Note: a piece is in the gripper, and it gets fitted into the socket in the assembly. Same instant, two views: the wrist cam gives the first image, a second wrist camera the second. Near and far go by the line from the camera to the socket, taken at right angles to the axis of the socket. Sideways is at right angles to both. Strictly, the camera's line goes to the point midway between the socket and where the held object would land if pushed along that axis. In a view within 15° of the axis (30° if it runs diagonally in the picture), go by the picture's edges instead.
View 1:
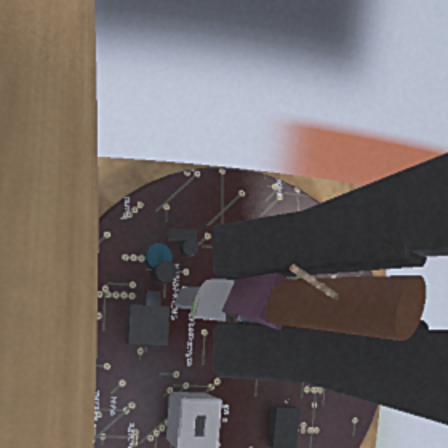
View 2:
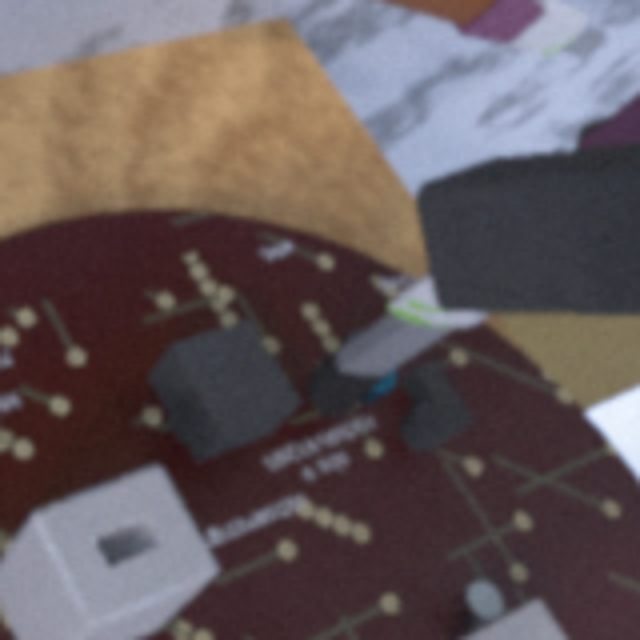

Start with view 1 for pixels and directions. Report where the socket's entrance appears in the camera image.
(200, 425)

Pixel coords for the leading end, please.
(180, 297)

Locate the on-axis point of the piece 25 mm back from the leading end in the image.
(237, 299)

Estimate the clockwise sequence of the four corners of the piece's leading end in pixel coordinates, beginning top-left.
(180, 287), (187, 291), (179, 308), (173, 304)

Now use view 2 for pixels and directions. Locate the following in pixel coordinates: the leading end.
(359, 364)

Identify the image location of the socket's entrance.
(127, 541)

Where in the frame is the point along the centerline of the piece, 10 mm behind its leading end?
(431, 314)

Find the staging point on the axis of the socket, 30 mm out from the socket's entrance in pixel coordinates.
(336, 304)

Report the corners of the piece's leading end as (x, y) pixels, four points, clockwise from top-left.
(336, 353), (379, 356), (382, 375), (338, 372)

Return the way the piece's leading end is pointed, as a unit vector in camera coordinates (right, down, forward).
[-0.29, 0.40, 0.87]

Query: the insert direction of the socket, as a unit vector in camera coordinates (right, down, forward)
[-0.28, 0.53, 0.80]

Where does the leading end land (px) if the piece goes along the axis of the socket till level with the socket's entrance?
(357, 366)

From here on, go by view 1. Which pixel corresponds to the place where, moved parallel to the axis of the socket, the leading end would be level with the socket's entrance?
(179, 298)

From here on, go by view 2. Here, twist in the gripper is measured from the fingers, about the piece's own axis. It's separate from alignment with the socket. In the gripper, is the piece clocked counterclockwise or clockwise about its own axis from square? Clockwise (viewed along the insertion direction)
Clockwise

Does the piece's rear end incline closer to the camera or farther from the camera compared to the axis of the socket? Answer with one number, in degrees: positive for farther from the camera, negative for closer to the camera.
-6

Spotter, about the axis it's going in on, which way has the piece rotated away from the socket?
Clockwise

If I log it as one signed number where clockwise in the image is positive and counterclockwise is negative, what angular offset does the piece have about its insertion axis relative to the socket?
23°

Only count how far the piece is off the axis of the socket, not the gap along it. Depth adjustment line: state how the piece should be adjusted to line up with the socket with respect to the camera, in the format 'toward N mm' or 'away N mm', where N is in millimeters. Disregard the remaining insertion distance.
toward 25.2 mm

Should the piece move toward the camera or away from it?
toward
